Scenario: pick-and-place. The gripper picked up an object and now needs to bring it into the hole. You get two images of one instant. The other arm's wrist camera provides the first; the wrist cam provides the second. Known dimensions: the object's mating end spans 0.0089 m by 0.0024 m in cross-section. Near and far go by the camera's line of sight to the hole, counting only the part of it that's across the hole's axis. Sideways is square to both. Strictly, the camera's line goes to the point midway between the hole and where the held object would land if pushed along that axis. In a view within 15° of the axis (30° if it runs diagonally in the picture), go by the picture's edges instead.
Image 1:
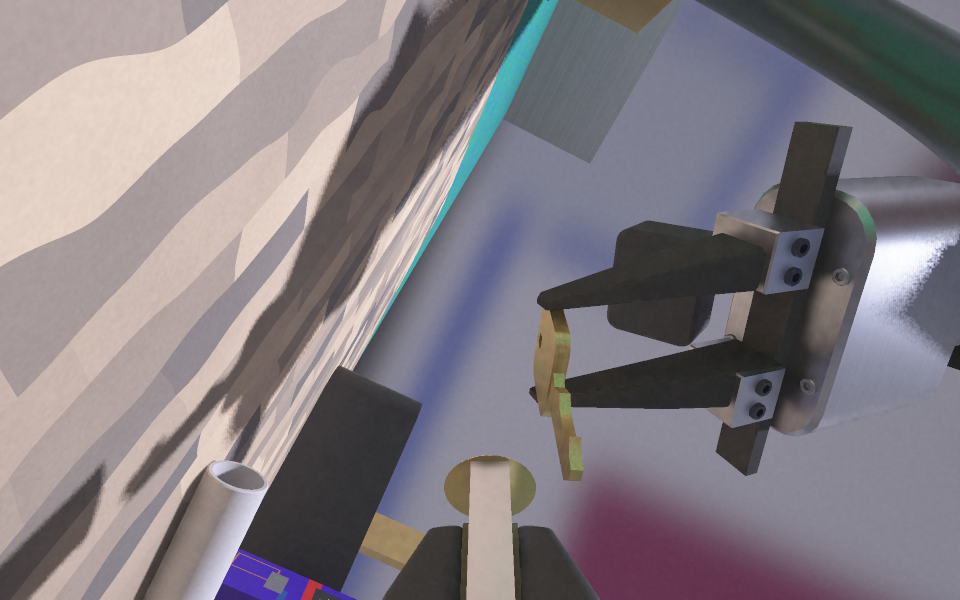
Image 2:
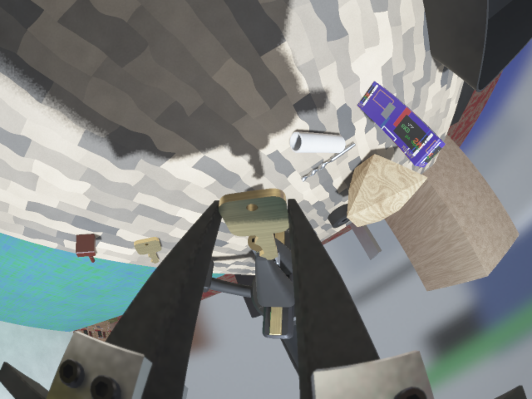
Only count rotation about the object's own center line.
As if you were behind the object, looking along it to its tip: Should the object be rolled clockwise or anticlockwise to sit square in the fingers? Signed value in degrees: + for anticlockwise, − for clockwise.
-3
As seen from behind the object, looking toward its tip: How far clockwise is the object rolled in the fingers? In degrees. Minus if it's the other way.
-3
